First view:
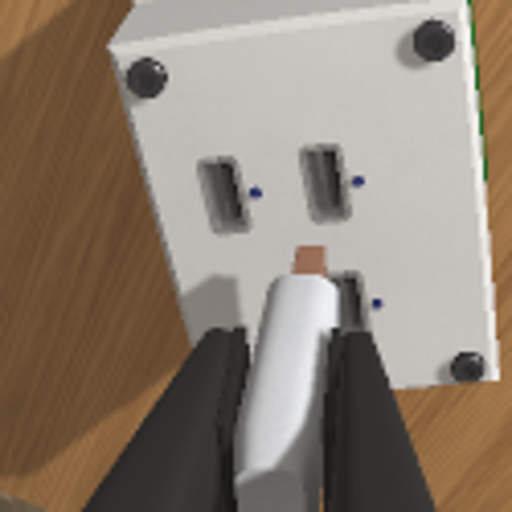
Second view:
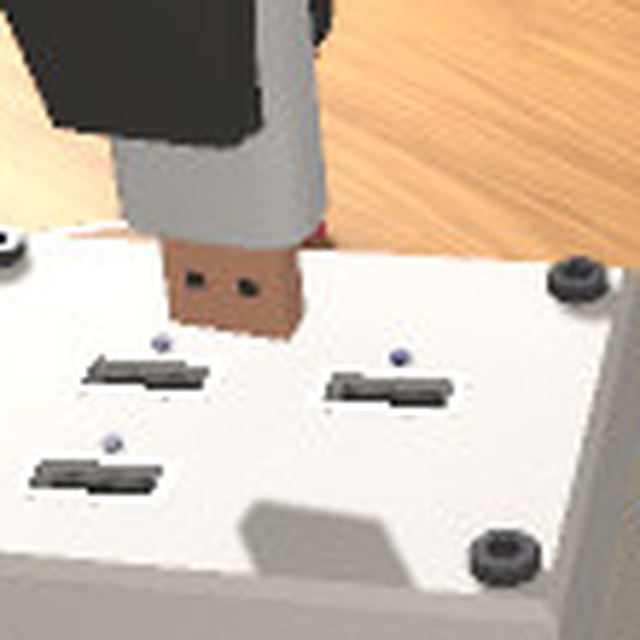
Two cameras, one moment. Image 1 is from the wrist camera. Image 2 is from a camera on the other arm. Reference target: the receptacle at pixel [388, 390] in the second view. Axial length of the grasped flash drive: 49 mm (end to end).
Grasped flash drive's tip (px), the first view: (312, 276)
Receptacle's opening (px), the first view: (347, 306)
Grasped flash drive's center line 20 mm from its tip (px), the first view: (298, 357)
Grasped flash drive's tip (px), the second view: (238, 320)
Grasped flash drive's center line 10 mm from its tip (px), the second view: (226, 231)
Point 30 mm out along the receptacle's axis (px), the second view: (365, 114)
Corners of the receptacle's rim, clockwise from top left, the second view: (331, 372), (457, 380), (447, 410), (319, 401)
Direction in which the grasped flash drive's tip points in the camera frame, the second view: [0.09, 0.80, 0.60]
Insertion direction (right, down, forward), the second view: [0.09, 0.82, 0.56]
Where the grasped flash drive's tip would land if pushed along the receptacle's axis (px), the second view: (248, 401)
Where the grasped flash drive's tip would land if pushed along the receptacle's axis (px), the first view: (316, 244)
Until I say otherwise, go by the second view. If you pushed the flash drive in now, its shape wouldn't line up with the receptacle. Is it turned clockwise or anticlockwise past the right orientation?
It's turned clockwise past it.
